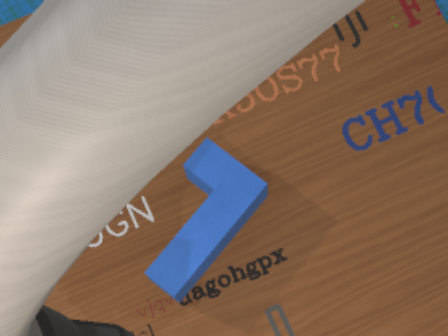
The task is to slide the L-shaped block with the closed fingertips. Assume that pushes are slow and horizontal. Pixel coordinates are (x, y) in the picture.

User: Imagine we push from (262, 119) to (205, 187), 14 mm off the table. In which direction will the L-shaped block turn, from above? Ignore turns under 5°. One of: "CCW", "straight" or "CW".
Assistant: CCW
